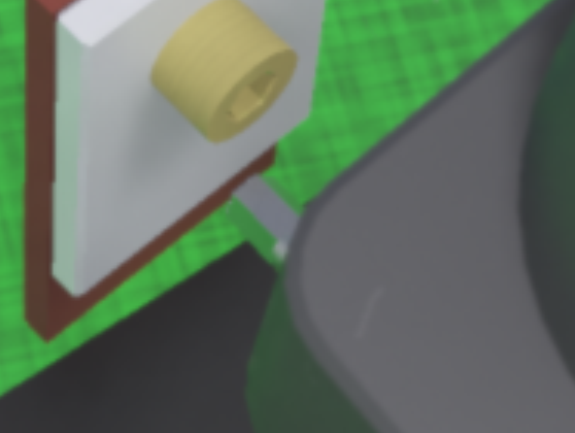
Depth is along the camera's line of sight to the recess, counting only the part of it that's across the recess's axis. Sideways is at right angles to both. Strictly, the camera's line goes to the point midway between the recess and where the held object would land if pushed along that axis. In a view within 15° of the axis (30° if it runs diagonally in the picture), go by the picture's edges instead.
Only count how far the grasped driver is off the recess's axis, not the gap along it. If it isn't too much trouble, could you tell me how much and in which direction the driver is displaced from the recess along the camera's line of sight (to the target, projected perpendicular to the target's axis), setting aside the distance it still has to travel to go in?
6.4 mm away from the camera
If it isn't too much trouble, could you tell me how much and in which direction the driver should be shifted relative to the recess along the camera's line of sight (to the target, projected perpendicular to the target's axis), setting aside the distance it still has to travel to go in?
6.4 mm toward the camera
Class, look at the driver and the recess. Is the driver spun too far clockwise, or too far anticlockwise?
anticlockwise
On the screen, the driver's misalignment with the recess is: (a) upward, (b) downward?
(b) downward
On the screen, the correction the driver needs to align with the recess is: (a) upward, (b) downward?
(a) upward
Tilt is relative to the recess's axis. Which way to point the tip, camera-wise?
Toward the camera.
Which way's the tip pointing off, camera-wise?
Away from the camera.
